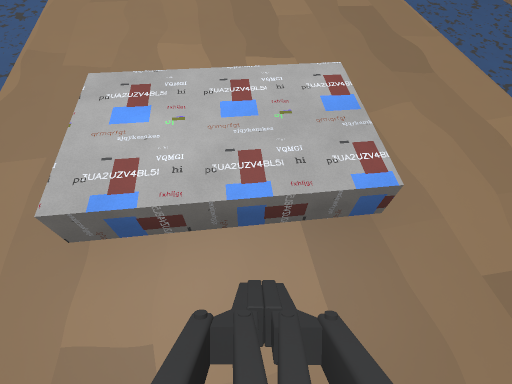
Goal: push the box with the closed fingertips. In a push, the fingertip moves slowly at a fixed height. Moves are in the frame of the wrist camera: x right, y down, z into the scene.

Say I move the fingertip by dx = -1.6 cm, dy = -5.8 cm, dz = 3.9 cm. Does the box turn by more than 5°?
No.

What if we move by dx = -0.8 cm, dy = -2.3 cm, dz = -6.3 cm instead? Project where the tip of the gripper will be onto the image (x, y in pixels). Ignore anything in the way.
[234, 299]
